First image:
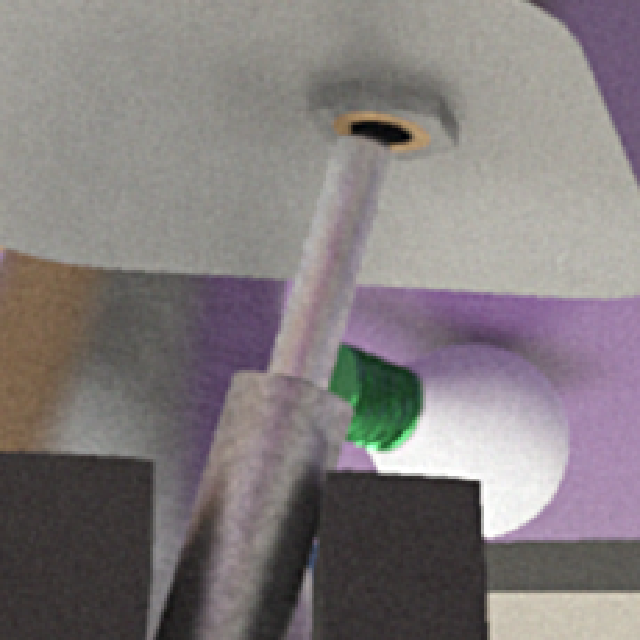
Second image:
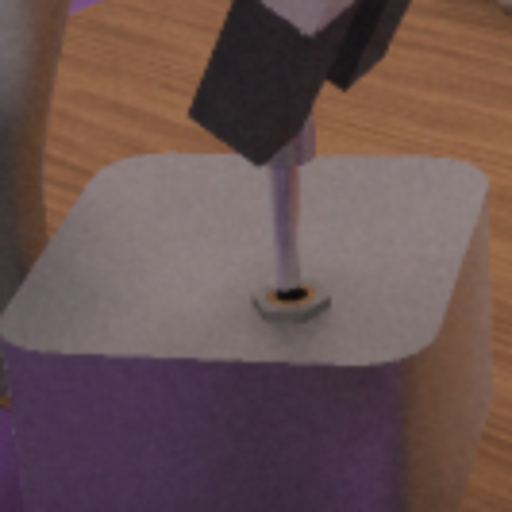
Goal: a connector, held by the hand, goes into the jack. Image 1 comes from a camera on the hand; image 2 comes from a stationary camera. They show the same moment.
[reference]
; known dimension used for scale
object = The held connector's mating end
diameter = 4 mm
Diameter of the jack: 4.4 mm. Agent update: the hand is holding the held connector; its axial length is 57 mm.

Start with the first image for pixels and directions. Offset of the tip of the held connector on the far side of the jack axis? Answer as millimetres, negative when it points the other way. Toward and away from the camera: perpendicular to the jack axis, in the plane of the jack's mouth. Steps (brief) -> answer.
The first image: leading end at x=367, y=141, jack at x=381, y=132
The second image: leading end at x=286, y=288, jack at x=291, y=295
Let g be the gap along the axis, d the offset away from the first image's camera, and s the offset to the right in the first image
s ≈ -0.8 mm
In the first image it looks 0.7 mm out along the axis: 0.93 g + 0.36 d = 0.7
In the second image it looks -0.6 mm across the axis (right is positive): -0.83 d - 0.55 s = -0.6
Solving: g = 0.3 mm, d = 1.3 mm
Answer: +1.3

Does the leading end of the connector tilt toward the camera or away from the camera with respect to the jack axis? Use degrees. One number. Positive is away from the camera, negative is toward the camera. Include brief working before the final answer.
If it were straight, the connector would be seen about 69° from end-on
It's seen about 70° from end-on
Its back end leans 70 - 69 = 1° away from the camera, so its leading end points toward the camera
Answer: -1

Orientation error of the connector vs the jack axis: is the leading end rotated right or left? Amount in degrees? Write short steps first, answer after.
Leading end at x=367, y=141
30 mm back along its center line: x=240, y=571
If it were straight, that would be at x=294, y=582
The difference has a component of 55.2 px left
At about 15.86 px/mm, that's 55.2 / 15.86 = 3.5 mm
Its back end leans asin(3.5 / 30) = 7° that way, so its leading end points right
Answer: Right, 7°

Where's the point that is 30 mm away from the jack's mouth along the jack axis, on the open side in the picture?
x=308, y=576

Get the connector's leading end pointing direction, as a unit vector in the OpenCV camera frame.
[0.26, -0.93, 0.25]

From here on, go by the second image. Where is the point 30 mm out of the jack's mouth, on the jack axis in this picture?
x=275, y=81

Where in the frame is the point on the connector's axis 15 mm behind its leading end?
x=284, y=179

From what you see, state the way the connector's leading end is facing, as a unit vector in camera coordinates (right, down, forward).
[0.06, 0.89, 0.44]

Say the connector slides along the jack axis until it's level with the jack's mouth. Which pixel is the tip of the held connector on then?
x=286, y=290

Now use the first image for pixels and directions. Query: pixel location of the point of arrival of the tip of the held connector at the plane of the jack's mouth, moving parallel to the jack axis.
x=368, y=136
